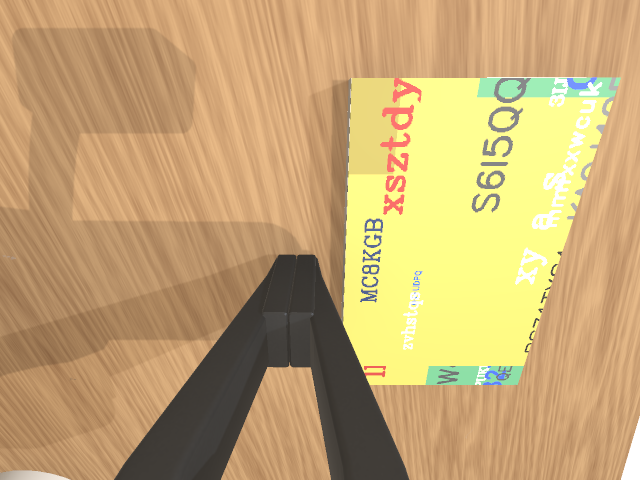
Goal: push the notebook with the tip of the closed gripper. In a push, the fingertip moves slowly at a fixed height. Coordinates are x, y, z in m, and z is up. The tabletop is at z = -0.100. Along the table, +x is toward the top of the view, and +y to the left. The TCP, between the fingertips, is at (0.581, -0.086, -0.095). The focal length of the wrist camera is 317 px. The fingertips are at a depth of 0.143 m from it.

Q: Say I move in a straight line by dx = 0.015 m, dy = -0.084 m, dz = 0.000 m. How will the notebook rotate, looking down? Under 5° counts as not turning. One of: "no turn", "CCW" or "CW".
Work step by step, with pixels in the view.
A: The push goes from (297, 277) to (490, 247).
In the view, it goes mostly right.
The center of mass is at (446, 257).
The push's line passes through the center of mass.
Pushing right, through the center of mass, slides it with almost no turn.
Answer: no turn
